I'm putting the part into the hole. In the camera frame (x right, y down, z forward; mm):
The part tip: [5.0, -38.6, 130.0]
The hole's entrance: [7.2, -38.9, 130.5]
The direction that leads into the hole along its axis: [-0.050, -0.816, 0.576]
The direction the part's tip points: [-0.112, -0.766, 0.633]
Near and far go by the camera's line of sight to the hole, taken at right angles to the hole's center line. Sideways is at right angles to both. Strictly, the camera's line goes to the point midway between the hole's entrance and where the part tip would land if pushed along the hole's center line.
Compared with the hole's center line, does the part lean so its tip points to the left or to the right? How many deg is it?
Left, 4°

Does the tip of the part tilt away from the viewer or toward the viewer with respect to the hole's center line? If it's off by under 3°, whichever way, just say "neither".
Away

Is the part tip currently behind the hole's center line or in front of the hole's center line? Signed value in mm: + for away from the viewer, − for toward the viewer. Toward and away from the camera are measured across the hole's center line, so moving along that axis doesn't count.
-0.5

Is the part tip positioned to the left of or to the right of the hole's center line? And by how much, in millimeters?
Left, 2.2 mm
